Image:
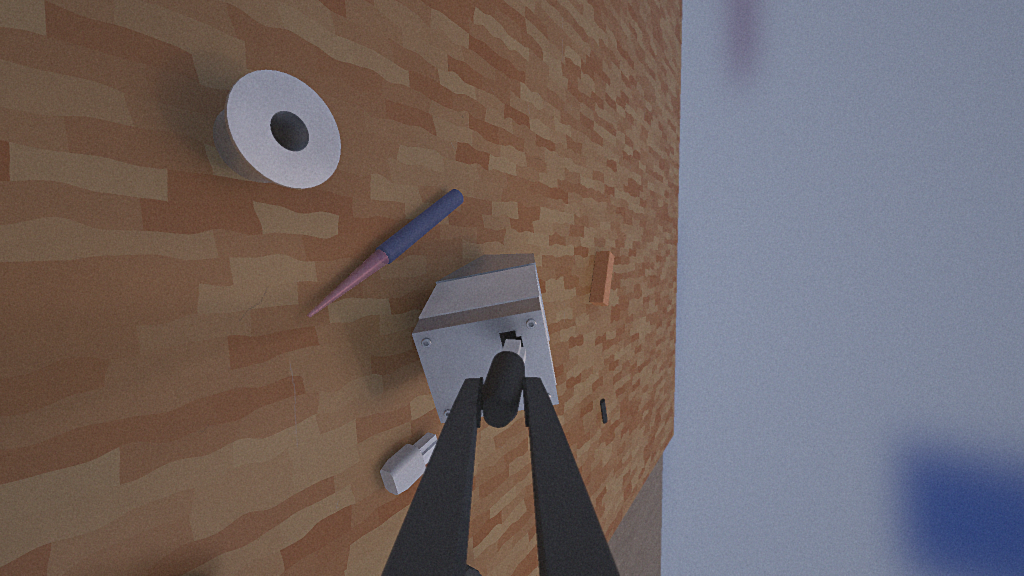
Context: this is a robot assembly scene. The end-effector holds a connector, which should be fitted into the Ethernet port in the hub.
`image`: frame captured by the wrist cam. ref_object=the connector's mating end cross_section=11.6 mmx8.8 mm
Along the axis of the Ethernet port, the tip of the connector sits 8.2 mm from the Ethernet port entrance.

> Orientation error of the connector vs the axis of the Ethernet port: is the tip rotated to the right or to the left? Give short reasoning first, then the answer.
Tip at (513, 350)
30 mm back along its center line: (502, 391)
If it were straight, that would be at (513, 390)
The difference has a component of 11.5 px to the left
At about 2.7 px/mm, that's 11.5 / 2.7 = 4.3 mm
Its tail end leans asin(4.3 / 30) = 8° that way, so its tip points to the right
Answer: Right
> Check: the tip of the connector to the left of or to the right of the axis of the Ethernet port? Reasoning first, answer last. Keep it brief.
Tip at (513, 350), Ethernet port at (509, 343)
Gap along the axis ≈ 8.2 mm
Pushed straight in, it lands at (513, 342)
Its miss has a component of 3.9 px to the right
Scale that way ≈ 2.18 px/mm
Offset = 3.9 / 2.18 = 1.8 mm
Answer: Right
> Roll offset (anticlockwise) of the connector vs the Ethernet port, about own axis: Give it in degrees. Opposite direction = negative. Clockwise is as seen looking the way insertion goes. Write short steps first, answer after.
Across its tip, its midline runs from (503, 350) to (523, 351)
Matched to the Ethernet port, that would run from (504, 351) to (523, 349)
So it's rolled about 11° clockwise
Answer: -11
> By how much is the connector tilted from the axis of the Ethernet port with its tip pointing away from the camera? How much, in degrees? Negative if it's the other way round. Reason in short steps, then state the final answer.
If it were straight, the connector would be seen about 29° from end-on
It's seen about 31° from end-on
Its tail end leans 31 - 29 = 2° further from the camera, so its tip points nearer to the camera
Answer: -2
